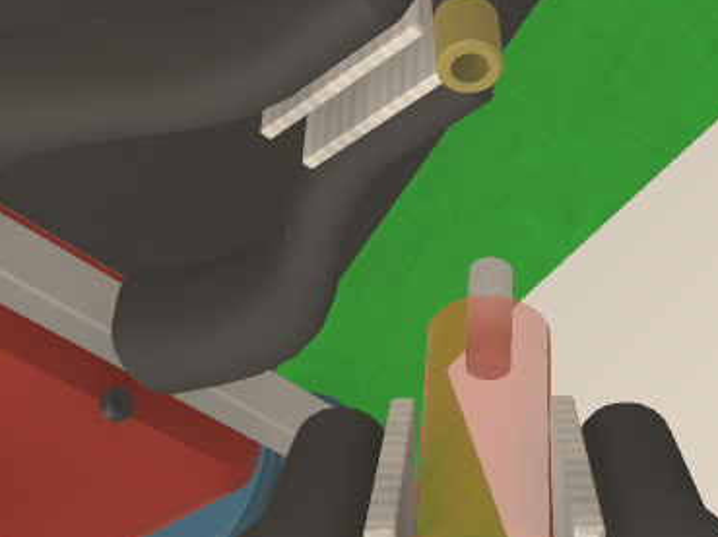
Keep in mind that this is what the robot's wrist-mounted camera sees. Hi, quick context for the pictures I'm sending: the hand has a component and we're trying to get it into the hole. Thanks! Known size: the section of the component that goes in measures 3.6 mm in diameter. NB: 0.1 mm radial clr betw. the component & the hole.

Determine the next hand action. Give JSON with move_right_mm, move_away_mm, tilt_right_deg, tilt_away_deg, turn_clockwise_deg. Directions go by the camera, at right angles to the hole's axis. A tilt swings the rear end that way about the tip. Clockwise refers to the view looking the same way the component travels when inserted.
{"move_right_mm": -0.1, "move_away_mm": 1.7, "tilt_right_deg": 5, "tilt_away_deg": 1, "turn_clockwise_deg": 0}

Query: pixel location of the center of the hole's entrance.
(470, 69)

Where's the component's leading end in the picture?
(490, 271)

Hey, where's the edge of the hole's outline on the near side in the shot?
(468, 54)

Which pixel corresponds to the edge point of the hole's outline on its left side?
(451, 71)

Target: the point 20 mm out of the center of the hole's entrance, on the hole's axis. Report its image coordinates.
(484, 212)

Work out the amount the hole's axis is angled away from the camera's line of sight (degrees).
39 deg

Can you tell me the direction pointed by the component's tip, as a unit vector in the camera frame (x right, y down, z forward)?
[0.02, -0.69, 0.72]

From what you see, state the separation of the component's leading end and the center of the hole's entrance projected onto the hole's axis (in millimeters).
28.6 mm

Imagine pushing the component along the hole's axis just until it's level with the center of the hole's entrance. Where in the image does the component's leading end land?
(469, 56)

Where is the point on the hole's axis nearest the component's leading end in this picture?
(491, 284)
